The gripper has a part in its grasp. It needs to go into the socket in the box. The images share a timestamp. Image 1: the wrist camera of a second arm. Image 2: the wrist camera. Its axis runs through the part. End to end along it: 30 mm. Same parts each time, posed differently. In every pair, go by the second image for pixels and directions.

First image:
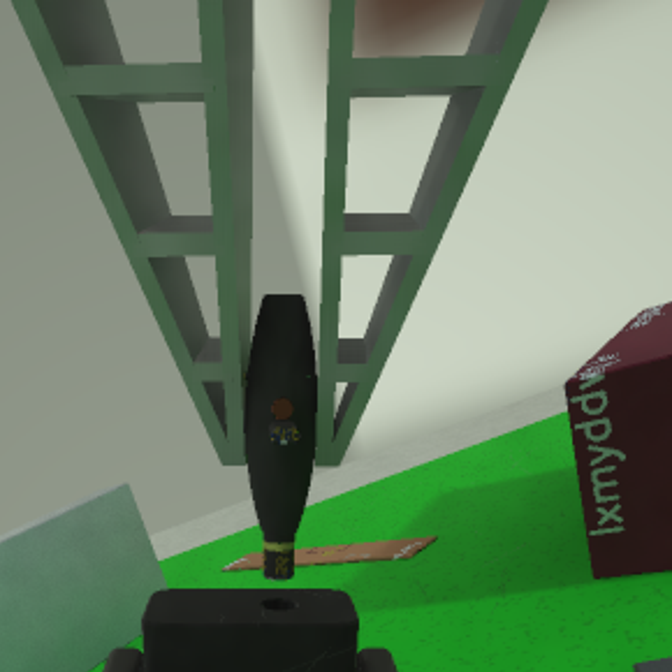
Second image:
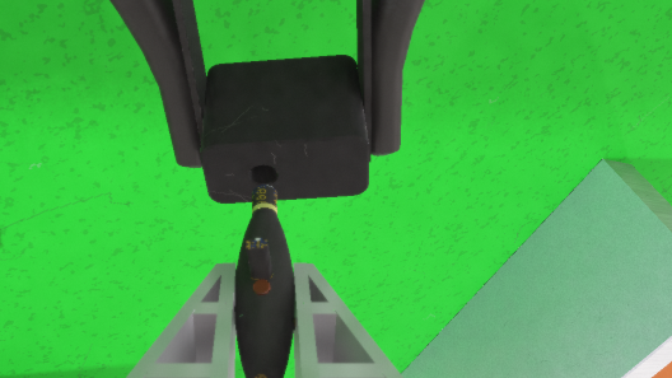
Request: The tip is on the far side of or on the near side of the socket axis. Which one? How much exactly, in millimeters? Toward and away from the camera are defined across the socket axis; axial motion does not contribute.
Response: 0 mm
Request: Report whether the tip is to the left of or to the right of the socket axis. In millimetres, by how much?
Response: 0 mm
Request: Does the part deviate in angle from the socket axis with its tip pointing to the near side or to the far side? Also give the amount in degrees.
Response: 0°
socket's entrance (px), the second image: (263, 175)

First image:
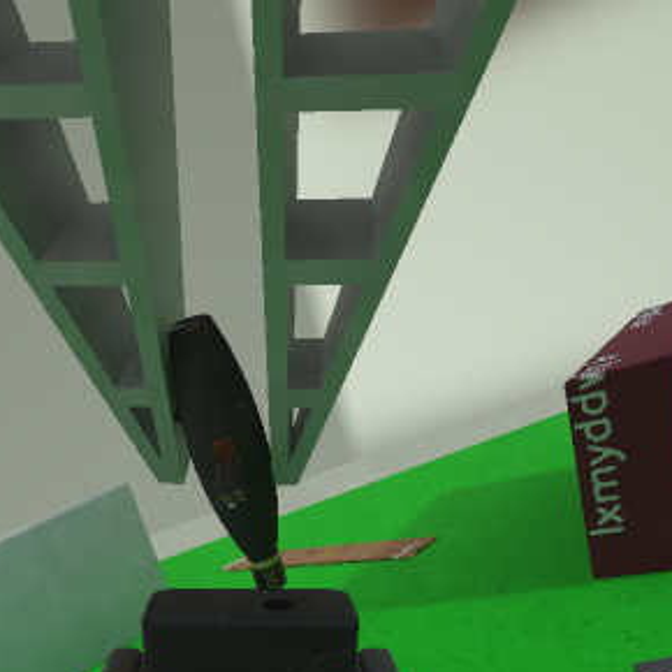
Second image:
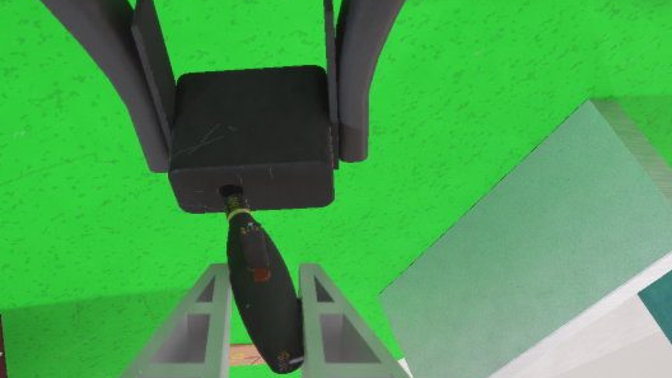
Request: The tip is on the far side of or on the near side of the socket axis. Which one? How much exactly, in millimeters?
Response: near side, 2 mm
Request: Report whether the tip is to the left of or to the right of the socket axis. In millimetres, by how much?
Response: right, 1 mm
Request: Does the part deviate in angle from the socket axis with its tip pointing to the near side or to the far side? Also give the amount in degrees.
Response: far side, 20°
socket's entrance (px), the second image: (231, 192)

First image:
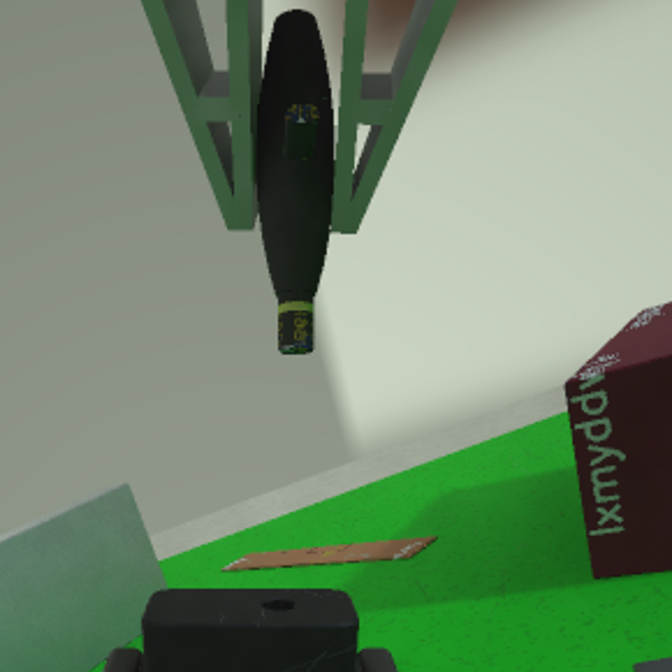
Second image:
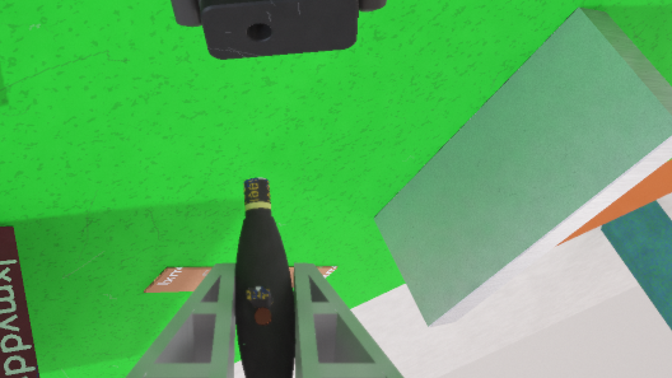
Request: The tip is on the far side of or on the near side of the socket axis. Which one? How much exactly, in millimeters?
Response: 0 mm
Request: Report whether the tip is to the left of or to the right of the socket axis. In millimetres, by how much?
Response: left, 1 mm
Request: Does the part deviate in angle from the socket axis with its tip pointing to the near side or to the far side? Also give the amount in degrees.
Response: near side, 13°
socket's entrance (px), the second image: (259, 32)

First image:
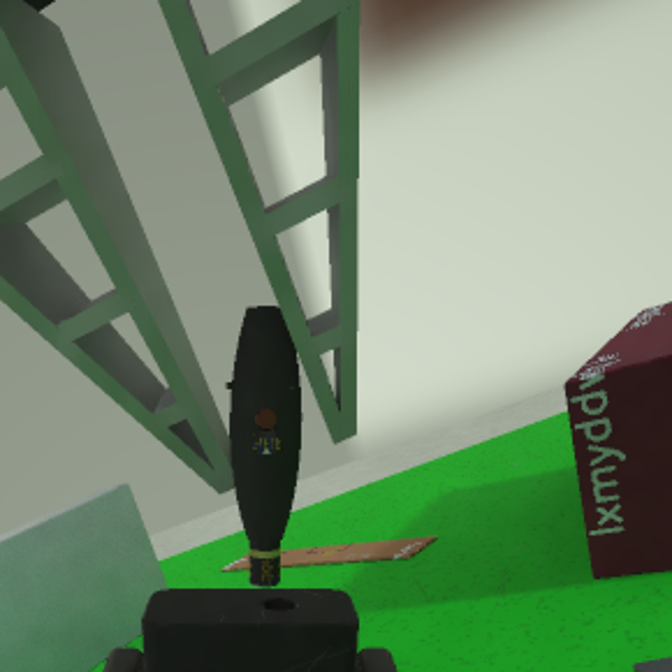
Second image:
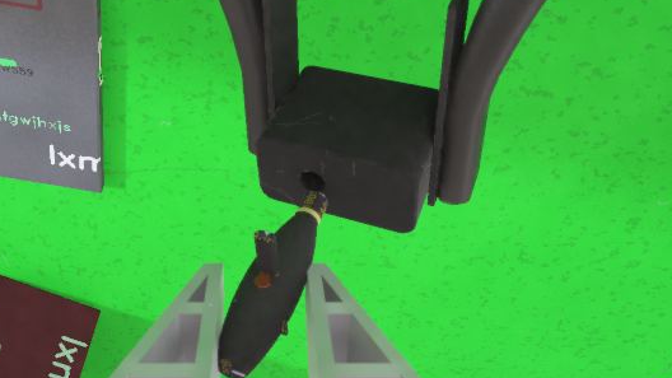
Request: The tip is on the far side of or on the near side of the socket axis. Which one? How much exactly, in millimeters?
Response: 0 mm
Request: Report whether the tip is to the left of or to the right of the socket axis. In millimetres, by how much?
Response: right, 2 mm
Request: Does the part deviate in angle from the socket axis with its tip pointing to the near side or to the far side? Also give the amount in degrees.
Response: 0°
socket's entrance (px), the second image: (311, 182)

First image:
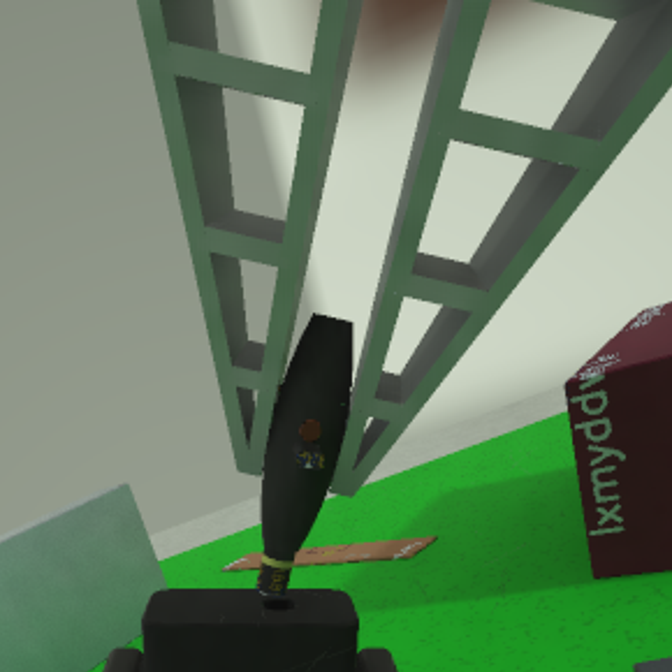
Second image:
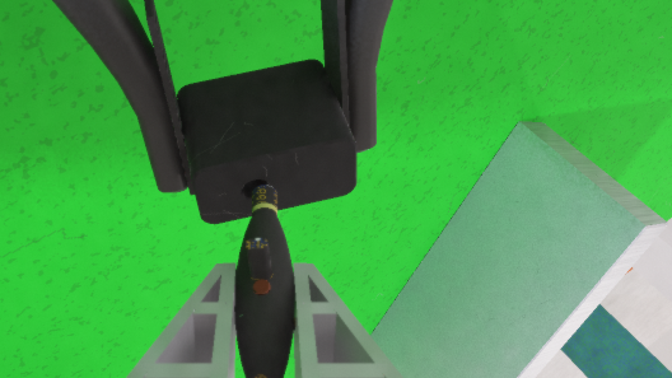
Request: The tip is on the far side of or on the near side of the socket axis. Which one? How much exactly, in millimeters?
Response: near side, 1 mm
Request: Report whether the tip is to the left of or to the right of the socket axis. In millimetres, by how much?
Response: right, 1 mm
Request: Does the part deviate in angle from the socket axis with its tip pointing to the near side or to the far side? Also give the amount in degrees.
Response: far side, 2°
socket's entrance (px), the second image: (255, 189)

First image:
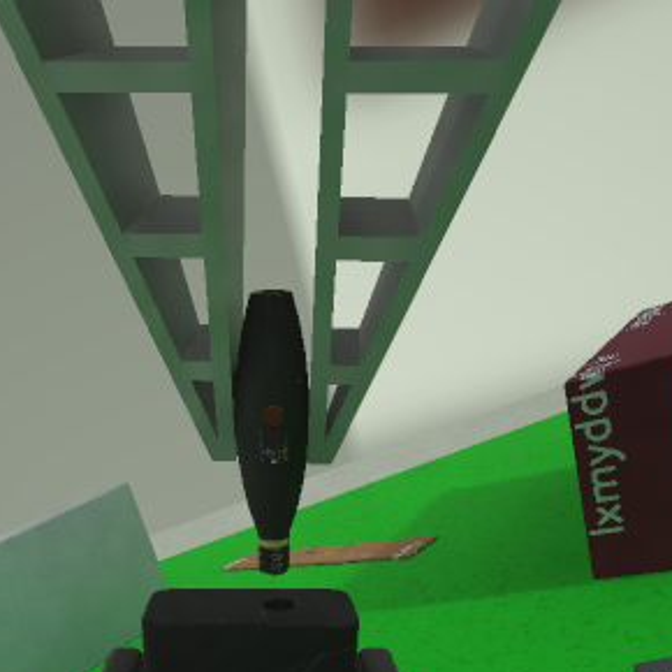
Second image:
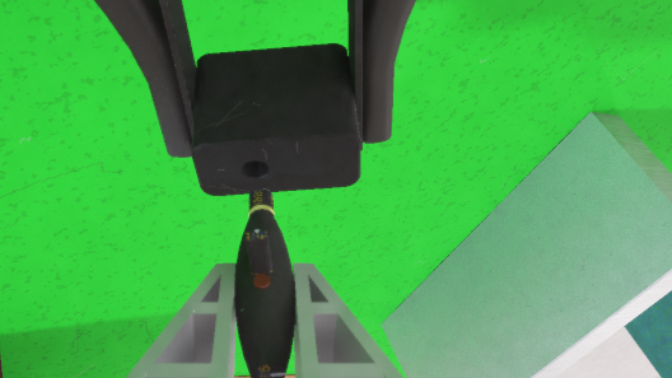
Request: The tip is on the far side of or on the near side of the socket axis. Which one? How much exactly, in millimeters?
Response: far side, 1 mm
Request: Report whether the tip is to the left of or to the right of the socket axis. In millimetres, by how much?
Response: right, 1 mm
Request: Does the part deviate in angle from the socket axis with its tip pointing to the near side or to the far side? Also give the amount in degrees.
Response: far side, 11°
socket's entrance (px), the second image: (255, 170)
